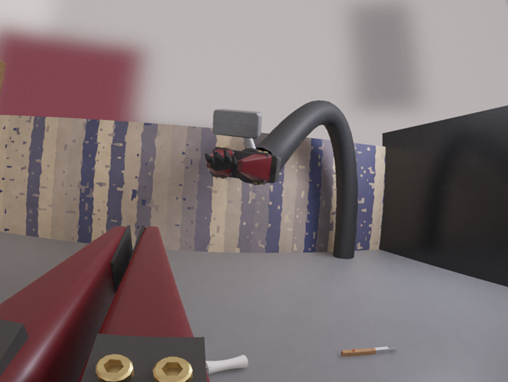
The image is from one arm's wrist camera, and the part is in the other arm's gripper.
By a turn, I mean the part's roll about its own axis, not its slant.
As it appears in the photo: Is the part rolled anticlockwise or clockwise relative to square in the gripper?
Anticlockwise
